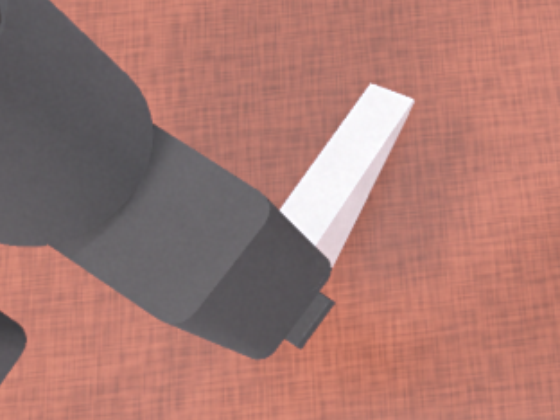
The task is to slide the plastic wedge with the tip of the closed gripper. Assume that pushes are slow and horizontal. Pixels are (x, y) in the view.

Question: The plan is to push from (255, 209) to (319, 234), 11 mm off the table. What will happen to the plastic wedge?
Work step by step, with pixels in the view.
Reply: In the view, it goes mostly right.
The center of mass is at (333, 193).
The push's line passes below the center of mass.
Pushing right, below the center of mass, turns it counterclockwise.
Answer: It slides, and turns counterclockwise by about 25° (seen from above).
